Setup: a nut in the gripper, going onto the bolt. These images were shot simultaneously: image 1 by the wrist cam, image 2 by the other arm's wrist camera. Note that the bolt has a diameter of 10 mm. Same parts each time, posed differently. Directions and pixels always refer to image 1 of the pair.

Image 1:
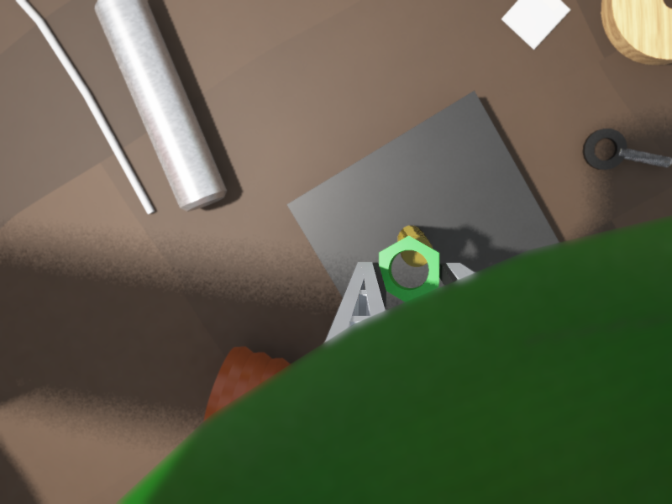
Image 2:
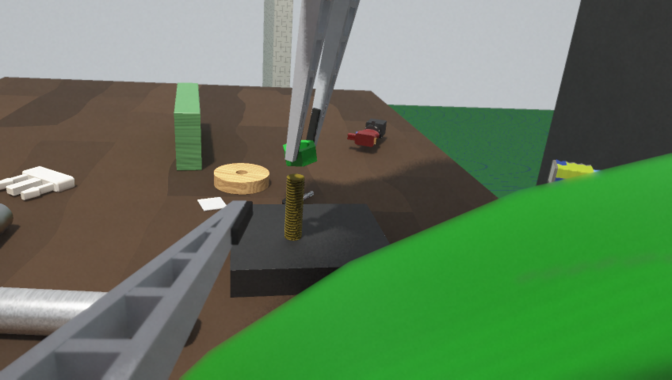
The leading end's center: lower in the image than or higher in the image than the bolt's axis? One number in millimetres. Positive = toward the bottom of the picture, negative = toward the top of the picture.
3.6
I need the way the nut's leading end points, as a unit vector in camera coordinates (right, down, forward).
[0.20, 0.00, 0.98]

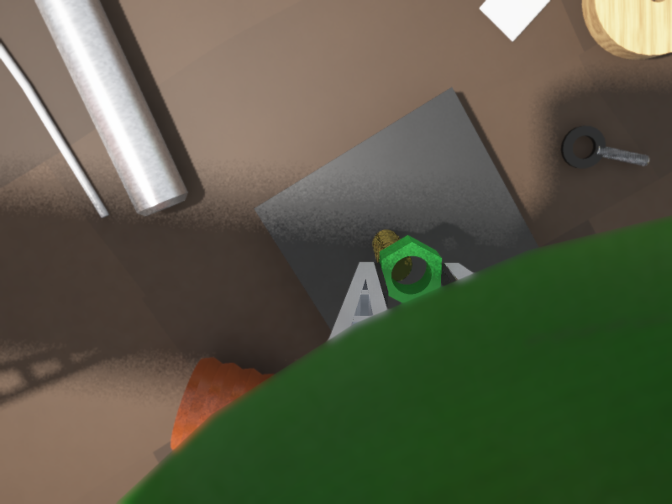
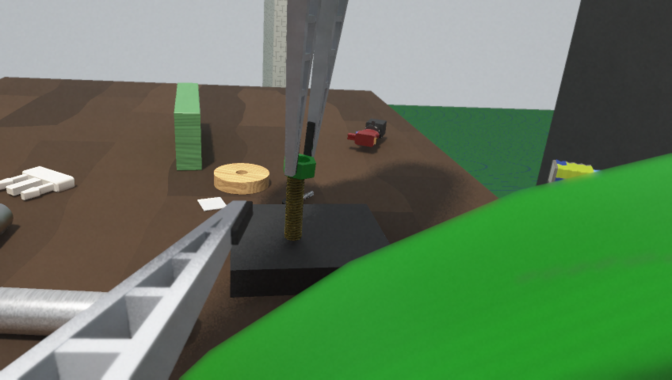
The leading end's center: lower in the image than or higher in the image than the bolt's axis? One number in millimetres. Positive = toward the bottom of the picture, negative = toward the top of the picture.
0.0
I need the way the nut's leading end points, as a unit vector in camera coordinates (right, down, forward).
[0.00, -0.26, 0.97]
